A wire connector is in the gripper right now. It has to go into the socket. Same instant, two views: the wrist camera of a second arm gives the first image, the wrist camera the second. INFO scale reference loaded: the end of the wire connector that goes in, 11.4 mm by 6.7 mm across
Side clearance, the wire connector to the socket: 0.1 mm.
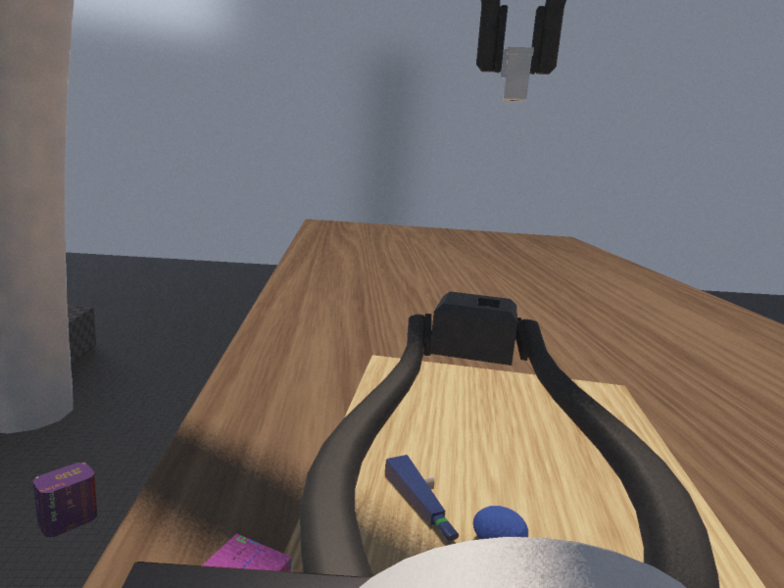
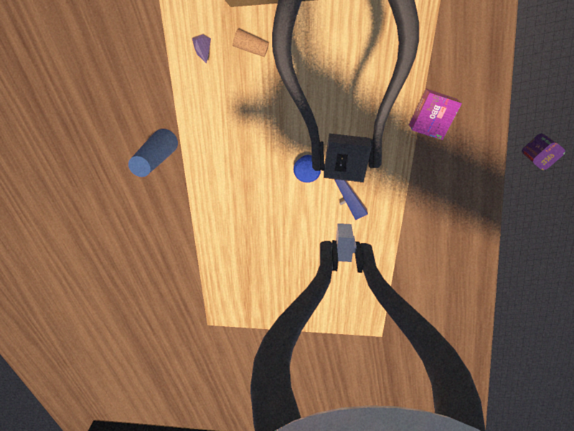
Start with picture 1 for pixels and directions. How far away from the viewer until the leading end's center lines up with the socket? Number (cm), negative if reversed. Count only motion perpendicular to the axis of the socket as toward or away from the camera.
-0.70
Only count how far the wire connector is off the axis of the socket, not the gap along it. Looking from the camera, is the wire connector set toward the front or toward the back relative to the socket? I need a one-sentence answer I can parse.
It is set toward the back.
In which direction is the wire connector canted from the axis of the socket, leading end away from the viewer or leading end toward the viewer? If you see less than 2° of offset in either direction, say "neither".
away
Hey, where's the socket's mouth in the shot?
[488, 302]
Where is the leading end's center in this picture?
[513, 100]
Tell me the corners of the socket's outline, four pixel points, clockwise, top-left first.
[478, 297], [500, 300], [499, 308], [476, 305]
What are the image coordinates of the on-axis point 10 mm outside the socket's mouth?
[492, 272]
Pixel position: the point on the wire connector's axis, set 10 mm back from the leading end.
[517, 65]
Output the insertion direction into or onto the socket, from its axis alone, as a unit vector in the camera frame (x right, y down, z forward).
[-0.08, 0.97, 0.22]
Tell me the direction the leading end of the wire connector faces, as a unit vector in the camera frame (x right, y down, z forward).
[-0.05, 0.95, 0.31]
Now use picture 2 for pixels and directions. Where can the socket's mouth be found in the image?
[341, 162]
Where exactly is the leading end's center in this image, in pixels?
[343, 233]
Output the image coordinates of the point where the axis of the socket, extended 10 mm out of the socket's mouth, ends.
[342, 170]
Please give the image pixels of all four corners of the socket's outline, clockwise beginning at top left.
[337, 153], [349, 154], [345, 172], [334, 170]
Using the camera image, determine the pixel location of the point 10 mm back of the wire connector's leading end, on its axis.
[344, 244]
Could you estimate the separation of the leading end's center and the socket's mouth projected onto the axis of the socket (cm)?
6.26 cm
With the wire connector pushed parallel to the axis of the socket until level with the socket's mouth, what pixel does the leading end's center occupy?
[339, 173]
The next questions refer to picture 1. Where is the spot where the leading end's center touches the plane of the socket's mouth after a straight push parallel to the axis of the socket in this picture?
[489, 298]
